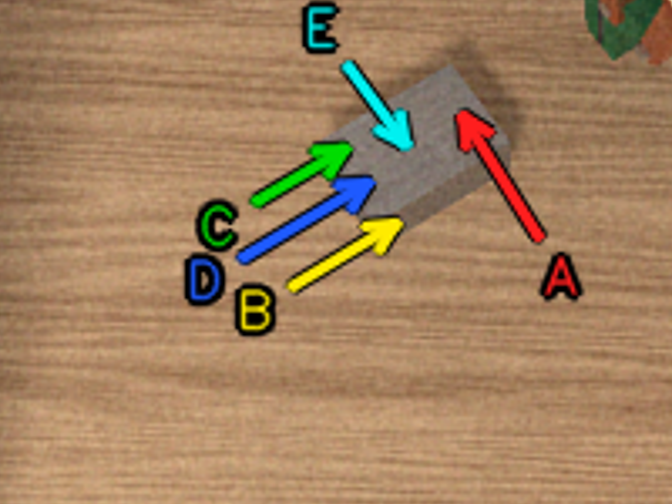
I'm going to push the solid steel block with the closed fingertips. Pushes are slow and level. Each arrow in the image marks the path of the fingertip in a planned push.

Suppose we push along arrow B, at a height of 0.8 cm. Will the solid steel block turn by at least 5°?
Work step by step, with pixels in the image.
The push goes from [292, 286] to [395, 224].
In the image, it goes mostly right.
The center of mass is at [415, 155].
The push's line passes below the center of mass.
Pushing right, below the center of mass, turns it counterclockwise.
Answer: Yes
